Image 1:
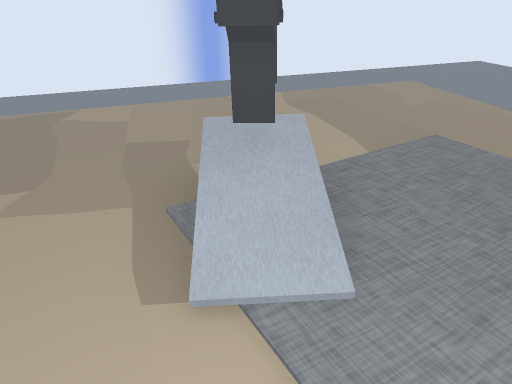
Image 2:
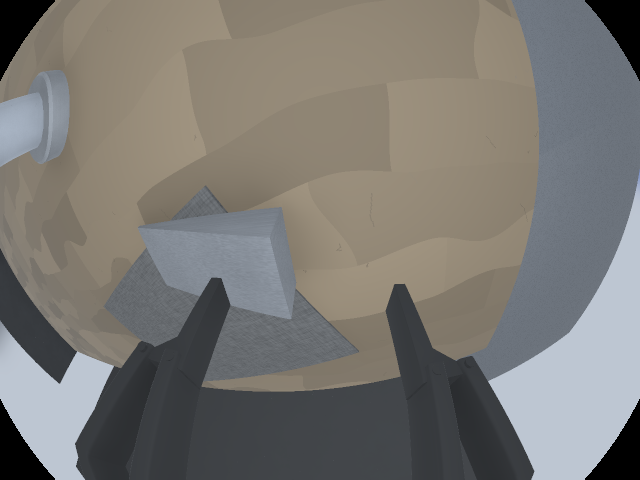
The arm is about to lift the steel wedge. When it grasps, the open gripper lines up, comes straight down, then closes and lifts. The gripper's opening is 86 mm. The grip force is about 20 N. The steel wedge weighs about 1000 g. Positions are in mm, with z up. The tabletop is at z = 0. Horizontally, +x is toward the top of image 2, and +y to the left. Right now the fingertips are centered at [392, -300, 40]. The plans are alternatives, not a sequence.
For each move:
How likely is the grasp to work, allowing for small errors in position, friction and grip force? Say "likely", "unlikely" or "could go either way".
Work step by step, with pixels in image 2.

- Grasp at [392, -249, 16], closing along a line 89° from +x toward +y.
Open fingertips: [174, 262] and [296, 270]
Their height above the table: 16 mm
Way in: clear.
The fingers overlap it by 17 mm from their tips.
They meet a corner or a slope.
That's too steep for friction to hold.
Answer: unlikely

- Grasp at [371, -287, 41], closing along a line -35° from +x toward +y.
Open fingertips: [256, 350] and [331, 280]
Their height above the table: 41 mm
Way in: clear.
Between the pads: nothing. They close 8 mm short of it.
Answer: unlikely
